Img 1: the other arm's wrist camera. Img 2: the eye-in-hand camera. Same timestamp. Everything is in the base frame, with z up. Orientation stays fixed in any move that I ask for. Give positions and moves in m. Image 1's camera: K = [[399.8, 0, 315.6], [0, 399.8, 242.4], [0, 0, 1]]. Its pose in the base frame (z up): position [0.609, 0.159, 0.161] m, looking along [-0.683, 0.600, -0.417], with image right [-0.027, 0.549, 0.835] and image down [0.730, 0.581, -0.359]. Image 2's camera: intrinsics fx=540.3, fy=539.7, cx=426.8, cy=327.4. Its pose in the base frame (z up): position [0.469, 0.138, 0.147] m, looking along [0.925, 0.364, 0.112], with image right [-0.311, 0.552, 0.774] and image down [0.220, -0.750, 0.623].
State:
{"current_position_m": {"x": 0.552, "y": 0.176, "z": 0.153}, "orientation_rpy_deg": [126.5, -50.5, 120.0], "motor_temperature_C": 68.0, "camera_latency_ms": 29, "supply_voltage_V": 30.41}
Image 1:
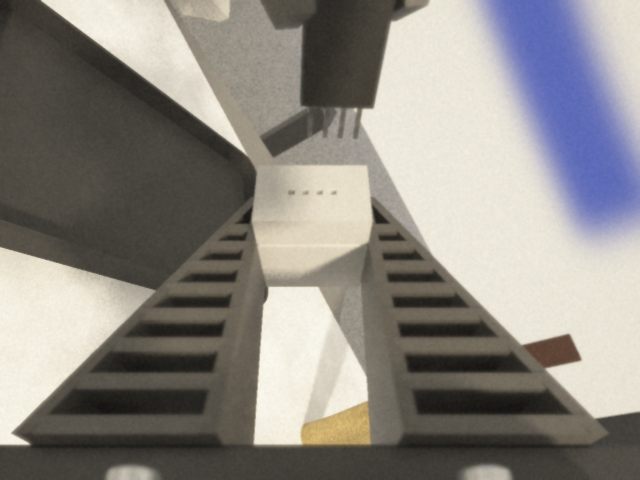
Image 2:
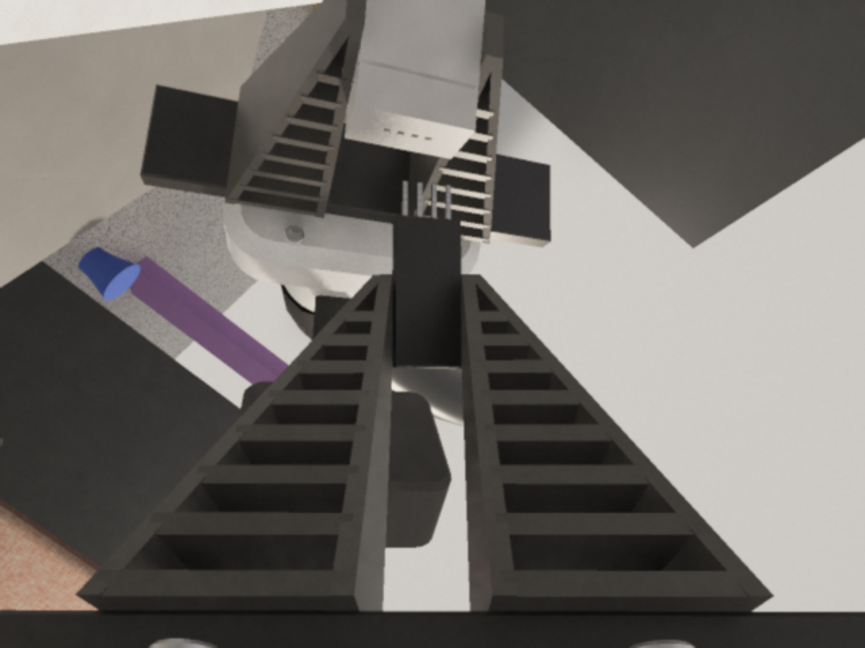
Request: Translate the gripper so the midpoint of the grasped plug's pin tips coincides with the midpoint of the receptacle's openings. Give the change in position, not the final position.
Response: {"x": 0.002, "y": 0.007, "z": -0.008}
